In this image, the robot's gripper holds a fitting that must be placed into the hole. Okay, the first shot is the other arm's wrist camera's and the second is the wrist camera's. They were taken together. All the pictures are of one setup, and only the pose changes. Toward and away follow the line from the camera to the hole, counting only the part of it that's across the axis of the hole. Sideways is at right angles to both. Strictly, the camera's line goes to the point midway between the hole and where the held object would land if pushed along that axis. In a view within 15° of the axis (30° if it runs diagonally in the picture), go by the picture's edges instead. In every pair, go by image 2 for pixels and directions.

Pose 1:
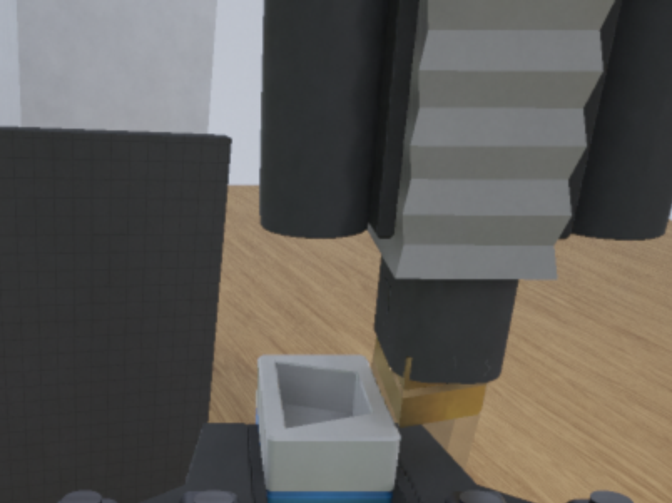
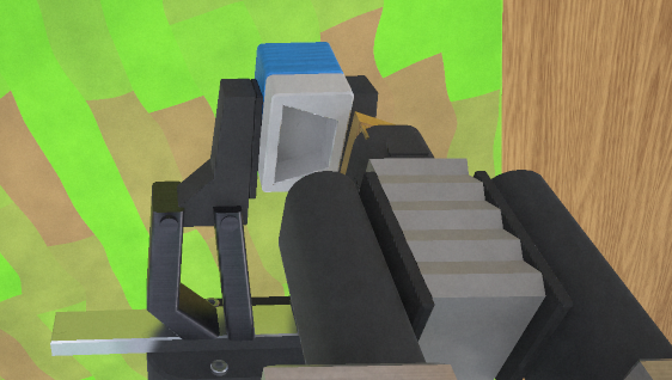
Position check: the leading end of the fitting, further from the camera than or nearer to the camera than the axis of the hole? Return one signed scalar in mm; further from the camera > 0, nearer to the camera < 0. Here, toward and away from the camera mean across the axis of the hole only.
7.4
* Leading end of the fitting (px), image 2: (370, 149)
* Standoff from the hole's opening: 0.2 mm

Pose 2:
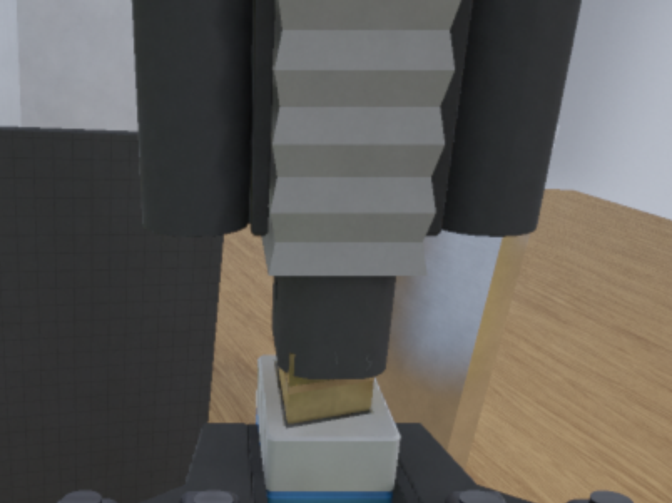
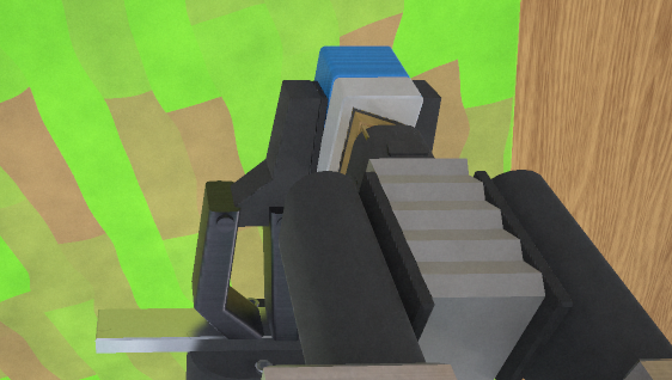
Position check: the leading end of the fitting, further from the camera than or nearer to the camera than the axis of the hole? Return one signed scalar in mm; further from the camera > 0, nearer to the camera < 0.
0.0
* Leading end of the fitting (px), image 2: (370, 149)
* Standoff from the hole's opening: 0.1 mm

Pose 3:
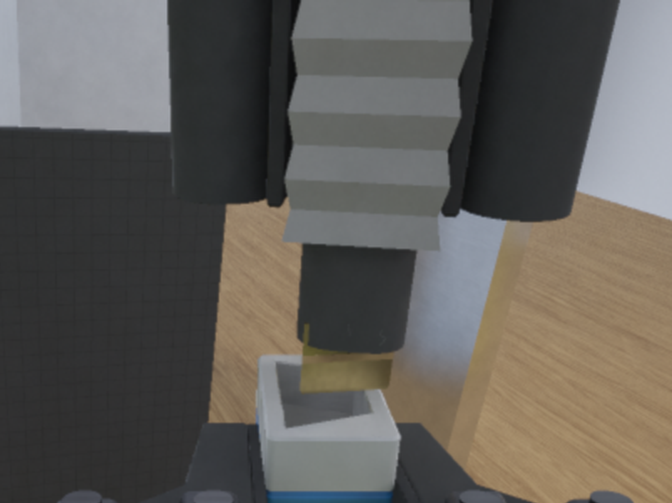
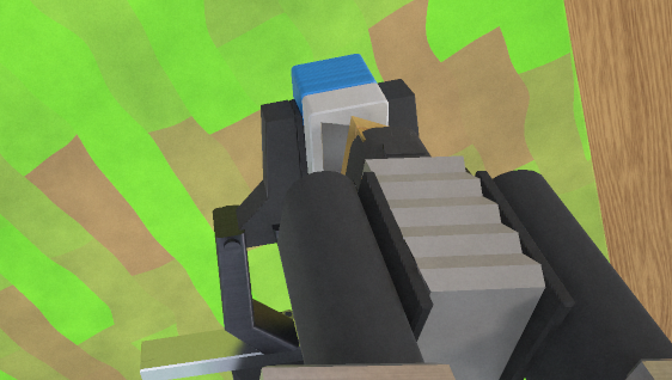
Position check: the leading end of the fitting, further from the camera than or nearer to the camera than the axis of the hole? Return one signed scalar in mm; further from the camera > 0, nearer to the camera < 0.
-1.0
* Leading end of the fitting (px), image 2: (369, 153)
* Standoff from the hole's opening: 2.7 mm
